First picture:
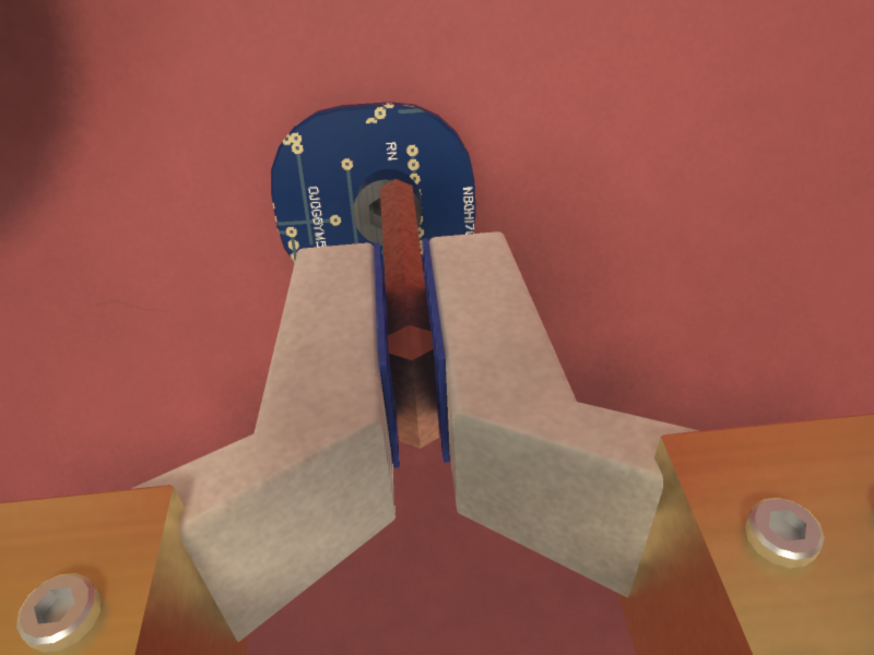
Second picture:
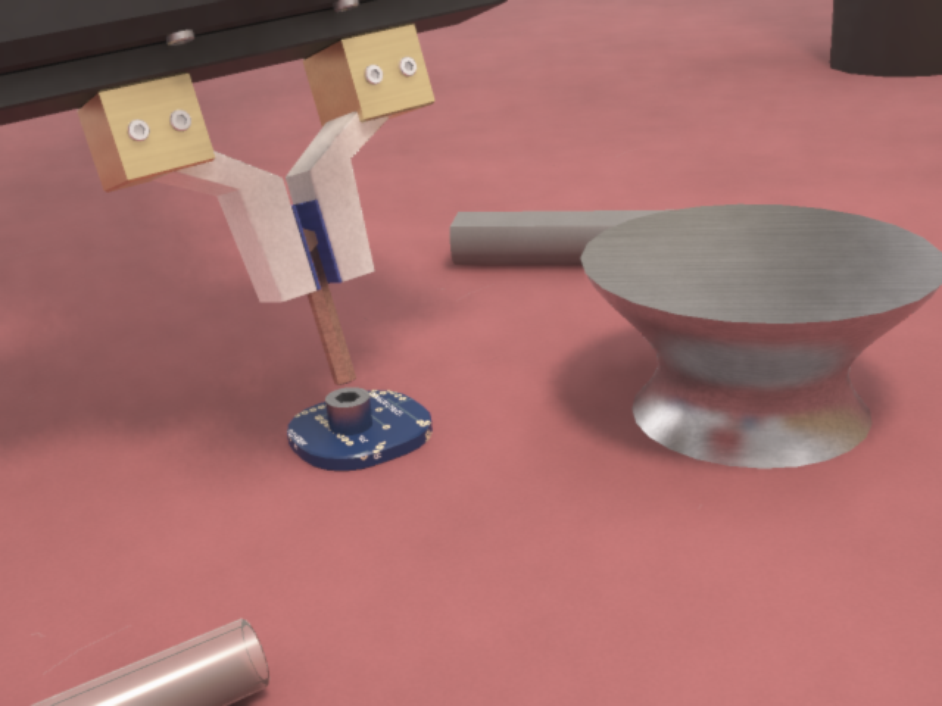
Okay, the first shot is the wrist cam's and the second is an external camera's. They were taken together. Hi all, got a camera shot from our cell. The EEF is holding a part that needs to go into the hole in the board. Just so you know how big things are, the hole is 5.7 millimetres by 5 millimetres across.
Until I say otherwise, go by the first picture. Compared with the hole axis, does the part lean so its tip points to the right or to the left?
left
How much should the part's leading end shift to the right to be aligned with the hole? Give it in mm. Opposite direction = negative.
-1.7
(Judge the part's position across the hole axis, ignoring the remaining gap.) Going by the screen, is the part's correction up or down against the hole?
The correction is down on the screen.
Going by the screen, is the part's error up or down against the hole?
The error is up on the screen.
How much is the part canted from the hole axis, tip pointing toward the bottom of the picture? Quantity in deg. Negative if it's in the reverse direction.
-17
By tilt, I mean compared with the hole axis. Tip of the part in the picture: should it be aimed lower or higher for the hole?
lower
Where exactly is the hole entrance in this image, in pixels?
(387, 213)
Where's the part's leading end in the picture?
(396, 193)
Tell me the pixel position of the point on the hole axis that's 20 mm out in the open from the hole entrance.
(379, 261)
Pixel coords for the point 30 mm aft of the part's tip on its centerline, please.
(411, 351)
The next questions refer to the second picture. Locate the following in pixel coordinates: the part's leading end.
(345, 382)
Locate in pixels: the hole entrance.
(347, 397)
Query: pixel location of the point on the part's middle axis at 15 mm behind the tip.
(325, 315)
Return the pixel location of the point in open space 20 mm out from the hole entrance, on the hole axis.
(337, 312)
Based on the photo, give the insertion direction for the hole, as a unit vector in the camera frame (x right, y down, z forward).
[0.06, 0.91, 0.41]
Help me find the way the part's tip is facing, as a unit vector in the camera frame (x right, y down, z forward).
[0.26, 0.95, 0.19]
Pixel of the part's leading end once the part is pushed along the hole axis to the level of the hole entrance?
(348, 406)
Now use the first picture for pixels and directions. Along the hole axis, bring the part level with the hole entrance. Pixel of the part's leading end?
(398, 183)
